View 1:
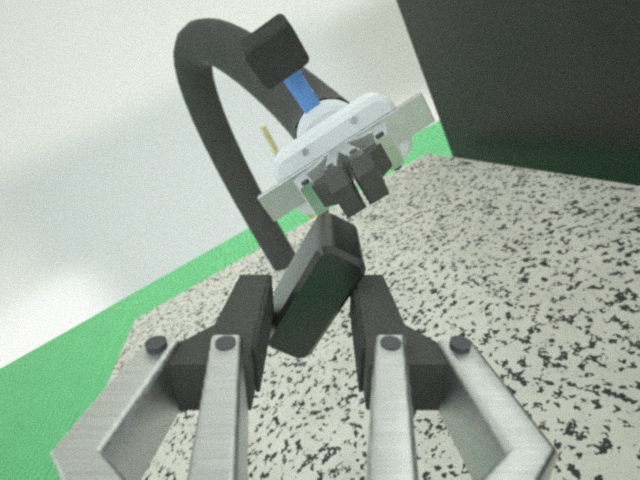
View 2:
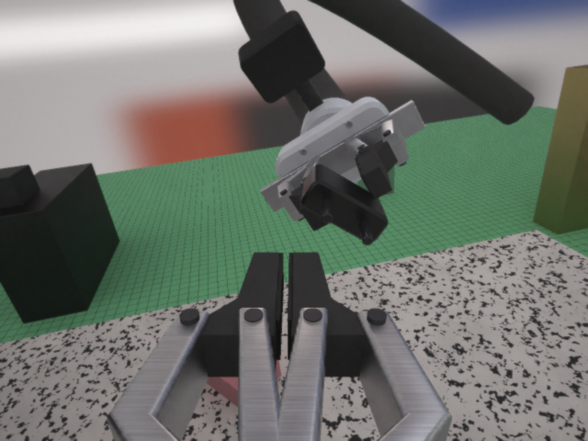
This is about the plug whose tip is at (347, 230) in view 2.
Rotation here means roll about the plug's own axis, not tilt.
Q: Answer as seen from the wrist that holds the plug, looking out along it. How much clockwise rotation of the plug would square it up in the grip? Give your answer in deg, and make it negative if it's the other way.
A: -28
